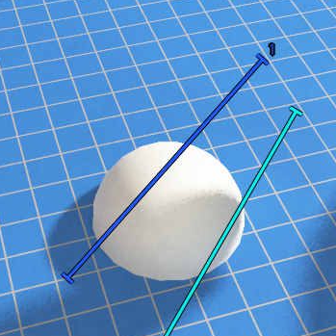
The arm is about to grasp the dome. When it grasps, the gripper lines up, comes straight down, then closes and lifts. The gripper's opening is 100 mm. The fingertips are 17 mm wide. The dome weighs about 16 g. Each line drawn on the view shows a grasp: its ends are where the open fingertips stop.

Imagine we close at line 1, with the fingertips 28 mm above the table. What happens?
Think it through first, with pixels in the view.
Open fingertips: [67, 278] and [262, 59]
Way in: clear.
Between the pads: nothing. They close 5 mm short of it.
Answer: The fingers miss it, and close on air.
